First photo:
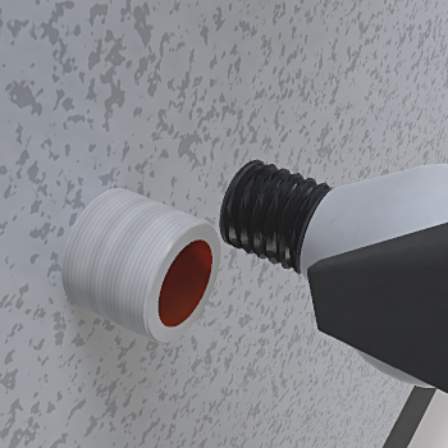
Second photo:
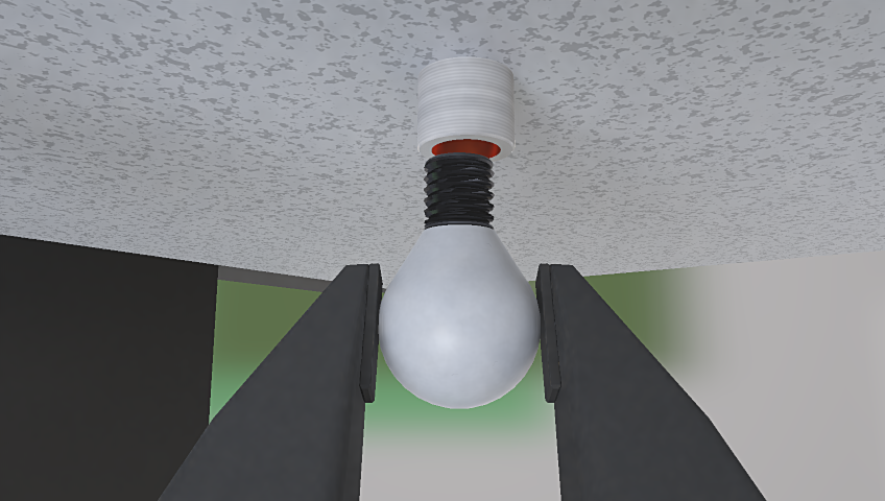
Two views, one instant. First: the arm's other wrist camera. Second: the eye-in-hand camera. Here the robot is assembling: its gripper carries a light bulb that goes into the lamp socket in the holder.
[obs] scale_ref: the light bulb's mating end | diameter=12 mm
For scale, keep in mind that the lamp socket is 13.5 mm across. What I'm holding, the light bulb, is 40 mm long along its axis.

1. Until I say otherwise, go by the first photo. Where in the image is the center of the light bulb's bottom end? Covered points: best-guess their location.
[242, 202]
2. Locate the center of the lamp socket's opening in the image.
[186, 283]
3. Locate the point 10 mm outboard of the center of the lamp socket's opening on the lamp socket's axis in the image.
[245, 309]
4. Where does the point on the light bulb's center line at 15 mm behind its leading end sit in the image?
[345, 241]
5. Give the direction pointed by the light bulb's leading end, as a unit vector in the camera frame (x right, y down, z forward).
[-0.86, -0.37, 0.35]
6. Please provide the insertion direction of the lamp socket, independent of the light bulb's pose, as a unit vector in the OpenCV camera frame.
[-0.86, -0.37, 0.35]
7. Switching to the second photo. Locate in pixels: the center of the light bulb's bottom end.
[458, 162]
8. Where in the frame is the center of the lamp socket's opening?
[466, 150]
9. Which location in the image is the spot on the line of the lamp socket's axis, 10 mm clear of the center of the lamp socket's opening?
[466, 200]
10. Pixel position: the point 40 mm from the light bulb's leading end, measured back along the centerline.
[459, 405]
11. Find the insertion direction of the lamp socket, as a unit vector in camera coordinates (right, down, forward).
[0.00, -0.99, 0.17]
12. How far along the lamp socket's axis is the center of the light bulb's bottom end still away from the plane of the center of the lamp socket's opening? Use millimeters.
7.3 mm
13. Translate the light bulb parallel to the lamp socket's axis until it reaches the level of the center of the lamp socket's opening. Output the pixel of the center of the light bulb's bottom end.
[458, 121]
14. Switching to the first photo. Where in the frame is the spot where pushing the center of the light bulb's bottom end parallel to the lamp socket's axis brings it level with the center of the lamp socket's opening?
[195, 184]
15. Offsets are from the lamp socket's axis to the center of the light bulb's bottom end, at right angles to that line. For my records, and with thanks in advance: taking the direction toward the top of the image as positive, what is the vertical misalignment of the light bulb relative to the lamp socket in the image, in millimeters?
+13.2 mm
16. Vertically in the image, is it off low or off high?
High
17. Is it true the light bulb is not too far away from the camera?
Yes
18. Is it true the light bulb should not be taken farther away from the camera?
No
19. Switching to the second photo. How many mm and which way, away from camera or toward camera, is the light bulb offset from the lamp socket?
15.6 mm toward the camera.
